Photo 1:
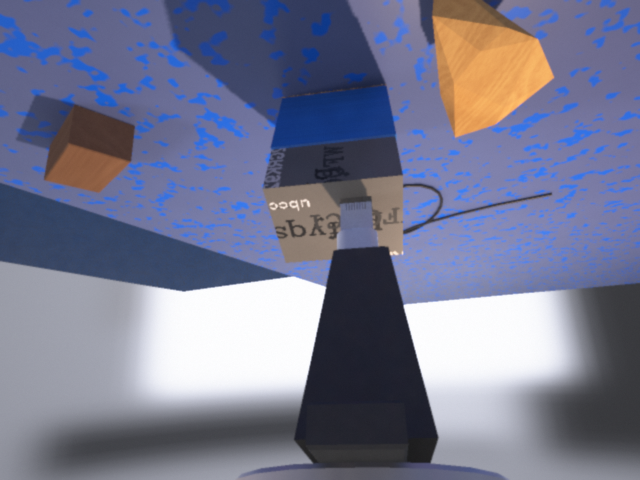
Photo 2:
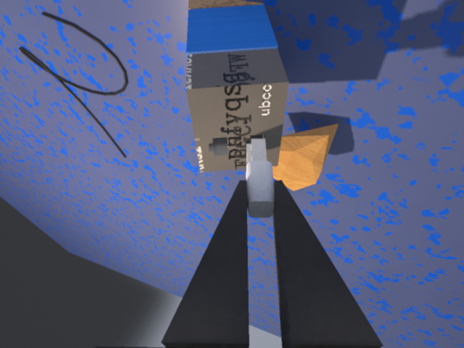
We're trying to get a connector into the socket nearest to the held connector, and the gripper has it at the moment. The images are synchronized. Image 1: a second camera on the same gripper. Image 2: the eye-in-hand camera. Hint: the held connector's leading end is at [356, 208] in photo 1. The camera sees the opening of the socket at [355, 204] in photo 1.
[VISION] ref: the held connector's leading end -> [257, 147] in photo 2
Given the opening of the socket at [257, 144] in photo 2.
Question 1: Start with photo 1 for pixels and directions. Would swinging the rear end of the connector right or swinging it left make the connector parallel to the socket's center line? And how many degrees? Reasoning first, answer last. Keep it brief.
Tip at [356, 208]
10 mm back along its center line: [357, 227]
If it were straight, that would be at [357, 226]
The difference has a component of 0.1 px left
At about 2.75 px/mm, that's 0.1 / 2.75 = 0.0 mm
Its rear end leans asin(0.0 / 10) = 0° that way
Final answer: 0°

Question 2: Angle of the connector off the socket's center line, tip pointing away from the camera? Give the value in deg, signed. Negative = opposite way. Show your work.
Tip at [356, 208]
10 mm back along its center line: [357, 227]
If it were straight, that would be at [357, 226]
The difference has a component of 1.8 px away from the camera
At about 2.01 px/mm, that's 1.8 / 2.01 = 0.9 mm
Its rear end leans asin(0.9 / 10) = 5° that way, so its tip points towards the camera
Final answer: -5
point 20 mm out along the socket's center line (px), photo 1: [357, 241]
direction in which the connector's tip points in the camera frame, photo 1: [0.02, -0.77, 0.64]
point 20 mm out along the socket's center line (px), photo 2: [263, 175]
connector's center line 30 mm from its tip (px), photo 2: [260, 197]
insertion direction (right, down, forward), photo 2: [-0.07, -0.77, 0.64]
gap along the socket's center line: 2.1 mm
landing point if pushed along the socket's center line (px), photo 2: [257, 144]
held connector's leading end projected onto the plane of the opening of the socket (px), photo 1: [356, 204]
